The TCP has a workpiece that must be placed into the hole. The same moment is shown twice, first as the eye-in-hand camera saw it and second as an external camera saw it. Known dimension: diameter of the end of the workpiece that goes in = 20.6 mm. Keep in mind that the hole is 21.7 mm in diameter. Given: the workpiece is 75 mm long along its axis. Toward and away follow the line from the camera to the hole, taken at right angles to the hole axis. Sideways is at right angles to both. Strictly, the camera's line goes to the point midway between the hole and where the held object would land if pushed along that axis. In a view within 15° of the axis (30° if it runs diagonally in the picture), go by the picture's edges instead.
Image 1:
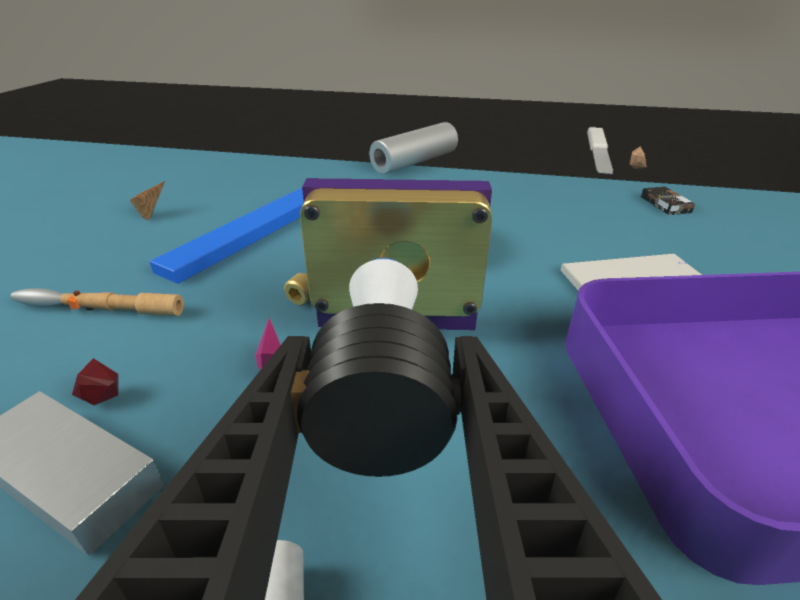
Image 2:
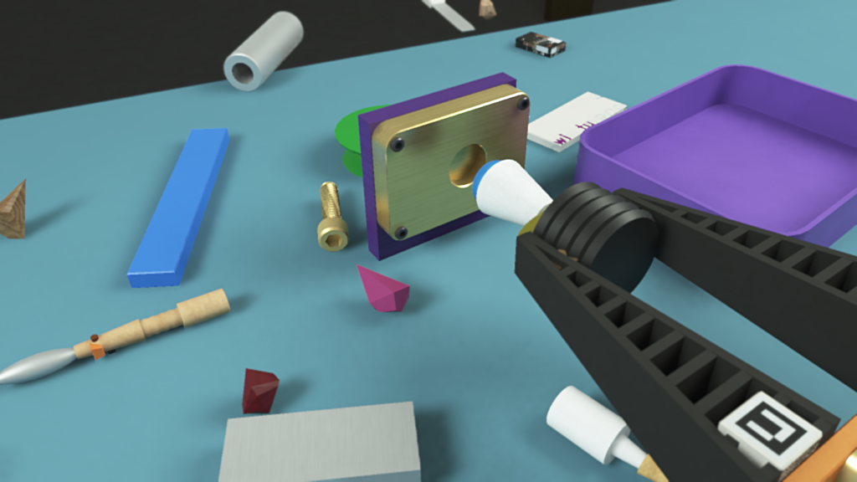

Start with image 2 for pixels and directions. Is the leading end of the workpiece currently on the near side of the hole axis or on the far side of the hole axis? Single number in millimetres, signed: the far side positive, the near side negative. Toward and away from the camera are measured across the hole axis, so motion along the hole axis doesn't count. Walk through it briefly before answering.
Image 2: tip at (489, 181), hole at (468, 165)
Image 1: tip at (384, 280), hole at (404, 263)
Let g be the gap along the axis, d the offset away from image 2's camera, and s the offset downward in image 2
s ≈ -0.1 mm
In image 2 it looks 11.6 mm out along the axis: 0.73 g + 0.69 d = 11.6
In image 1 it looks -7.8 mm across the axis (right is positive): 0.73 d - 0.69 s = -7.8
Solving: g = 26.1 mm, d = -10.8 mm
Answer: -10.8
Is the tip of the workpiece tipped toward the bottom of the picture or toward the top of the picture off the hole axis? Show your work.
Tip at (489, 181)
50 mm back along its center line: (572, 233)
If it were straight, that would be at (568, 238)
The difference has a component of 6.1 px toward the top of the picture
At about 2.6 px/mm, that's 6.1 / 2.6 = 2.3 mm
Its rear end leans asin(2.3 / 50) = 3° that way, so its tip points toward the bottom of the picture
Answer: down
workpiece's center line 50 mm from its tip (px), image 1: (380, 364)
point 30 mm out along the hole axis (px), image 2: (508, 194)
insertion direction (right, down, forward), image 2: [-0.55, -0.50, 0.67]
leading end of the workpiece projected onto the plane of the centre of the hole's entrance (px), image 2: (455, 156)
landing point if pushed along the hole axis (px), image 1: (387, 248)
